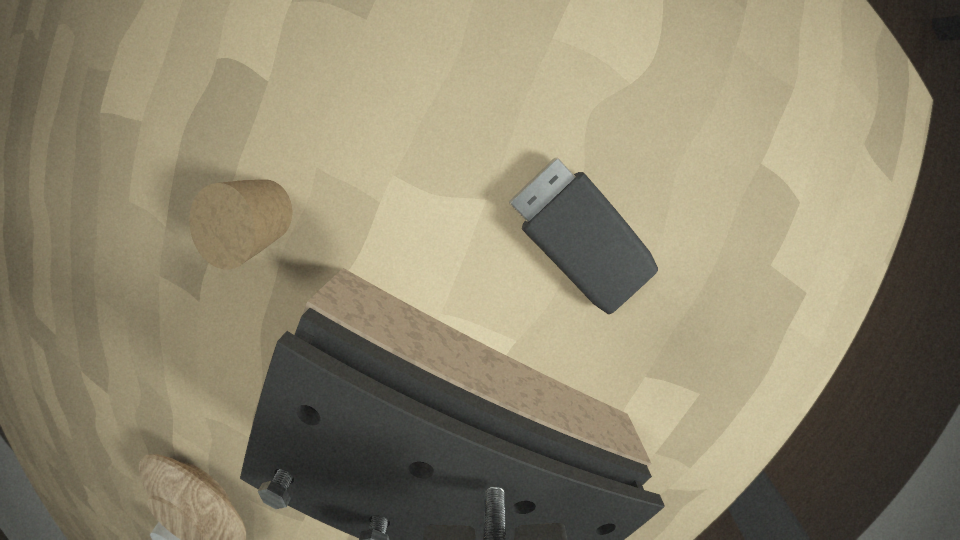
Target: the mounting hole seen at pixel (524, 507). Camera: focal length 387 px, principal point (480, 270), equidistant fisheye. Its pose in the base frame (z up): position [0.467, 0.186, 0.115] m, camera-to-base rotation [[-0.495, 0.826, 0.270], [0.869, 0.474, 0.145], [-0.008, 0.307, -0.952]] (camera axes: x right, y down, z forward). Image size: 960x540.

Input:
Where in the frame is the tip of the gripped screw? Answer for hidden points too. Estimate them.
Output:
(494, 492)
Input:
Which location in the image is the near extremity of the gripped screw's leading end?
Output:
(494, 486)
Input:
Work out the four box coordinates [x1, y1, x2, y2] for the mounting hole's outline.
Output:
[512, 500, 535, 514]
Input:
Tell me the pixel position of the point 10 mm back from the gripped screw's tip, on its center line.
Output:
(494, 522)
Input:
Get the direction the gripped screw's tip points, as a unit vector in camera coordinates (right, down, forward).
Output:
[0.03, -0.24, 0.97]
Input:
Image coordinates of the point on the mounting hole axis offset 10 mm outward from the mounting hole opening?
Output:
(526, 536)
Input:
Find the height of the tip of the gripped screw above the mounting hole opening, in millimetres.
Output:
3
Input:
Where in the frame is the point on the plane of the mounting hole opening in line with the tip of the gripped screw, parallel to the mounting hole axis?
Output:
(494, 485)
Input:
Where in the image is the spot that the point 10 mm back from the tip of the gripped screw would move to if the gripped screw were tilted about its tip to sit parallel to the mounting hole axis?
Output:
(495, 524)
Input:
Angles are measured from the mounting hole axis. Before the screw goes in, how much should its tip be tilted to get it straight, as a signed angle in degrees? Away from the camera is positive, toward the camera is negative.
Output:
-4.1°
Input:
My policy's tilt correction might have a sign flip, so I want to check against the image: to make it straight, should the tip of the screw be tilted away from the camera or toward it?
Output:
The tip should be tilted toward the camera.
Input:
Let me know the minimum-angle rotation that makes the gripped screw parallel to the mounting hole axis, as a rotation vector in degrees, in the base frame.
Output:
[-3, 3, 0]
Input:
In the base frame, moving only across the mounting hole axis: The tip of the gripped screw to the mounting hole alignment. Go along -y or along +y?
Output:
+y
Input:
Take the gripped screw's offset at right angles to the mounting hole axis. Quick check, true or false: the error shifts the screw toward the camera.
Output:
True
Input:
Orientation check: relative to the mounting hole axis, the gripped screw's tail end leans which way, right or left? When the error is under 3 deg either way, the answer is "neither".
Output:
neither
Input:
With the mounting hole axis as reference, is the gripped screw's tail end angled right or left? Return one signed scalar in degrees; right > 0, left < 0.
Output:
-0.9
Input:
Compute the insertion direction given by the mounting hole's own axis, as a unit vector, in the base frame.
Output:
[0.00, 0.00, -1.00]
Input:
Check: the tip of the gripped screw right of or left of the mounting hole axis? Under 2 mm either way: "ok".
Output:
left
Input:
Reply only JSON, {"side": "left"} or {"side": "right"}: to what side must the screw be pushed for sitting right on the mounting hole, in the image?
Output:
{"side": "right"}
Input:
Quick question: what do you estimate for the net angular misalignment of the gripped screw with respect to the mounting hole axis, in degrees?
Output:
4.2
